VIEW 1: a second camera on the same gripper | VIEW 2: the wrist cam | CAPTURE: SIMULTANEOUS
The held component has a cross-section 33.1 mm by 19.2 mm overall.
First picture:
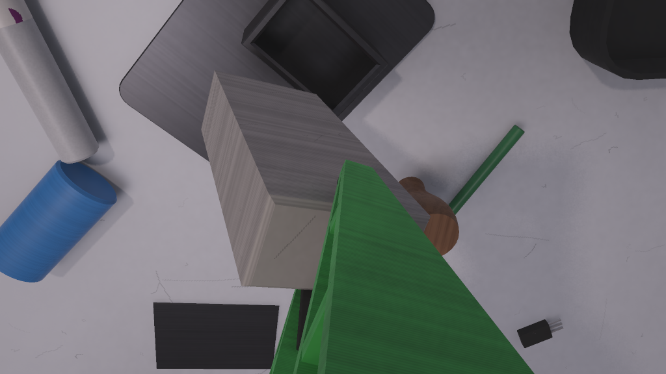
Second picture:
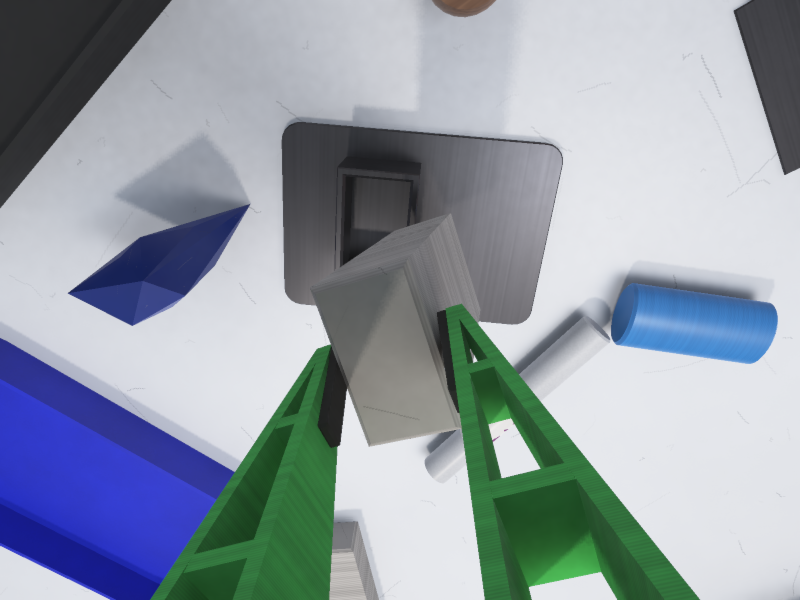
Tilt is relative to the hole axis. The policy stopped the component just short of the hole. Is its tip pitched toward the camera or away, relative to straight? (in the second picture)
Its tip is pitched away from the camera.

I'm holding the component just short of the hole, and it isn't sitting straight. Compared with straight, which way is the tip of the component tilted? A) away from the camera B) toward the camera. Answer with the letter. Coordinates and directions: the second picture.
A

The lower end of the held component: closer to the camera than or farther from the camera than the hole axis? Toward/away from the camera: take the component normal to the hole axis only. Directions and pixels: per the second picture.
farther

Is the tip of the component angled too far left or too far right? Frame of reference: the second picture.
Too far right

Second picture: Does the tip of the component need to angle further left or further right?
Further left

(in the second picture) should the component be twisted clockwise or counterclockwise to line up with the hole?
clockwise

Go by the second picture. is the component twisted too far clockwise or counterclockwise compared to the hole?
counterclockwise
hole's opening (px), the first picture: (316, 54)
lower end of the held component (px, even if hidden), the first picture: (259, 110)
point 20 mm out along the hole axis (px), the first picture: (322, 71)
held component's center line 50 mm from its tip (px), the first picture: (299, 180)
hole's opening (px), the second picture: (374, 230)
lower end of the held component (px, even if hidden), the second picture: (438, 269)
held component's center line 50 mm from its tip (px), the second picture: (413, 312)
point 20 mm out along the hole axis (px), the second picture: (368, 249)
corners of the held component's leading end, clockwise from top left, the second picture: (400, 232), (448, 217), (476, 305), (428, 318)
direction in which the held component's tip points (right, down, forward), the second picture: [0.20, -0.26, 0.94]
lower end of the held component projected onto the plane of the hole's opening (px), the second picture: (437, 252)
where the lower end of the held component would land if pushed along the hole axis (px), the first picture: (260, 93)

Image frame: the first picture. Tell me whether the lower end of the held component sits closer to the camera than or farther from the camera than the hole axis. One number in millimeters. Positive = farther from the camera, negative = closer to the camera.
+11.7

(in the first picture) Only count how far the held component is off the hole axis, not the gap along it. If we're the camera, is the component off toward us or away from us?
away from us

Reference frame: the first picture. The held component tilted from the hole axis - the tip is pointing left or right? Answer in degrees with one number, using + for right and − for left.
-12

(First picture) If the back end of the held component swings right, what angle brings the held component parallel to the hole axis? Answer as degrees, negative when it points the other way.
-12
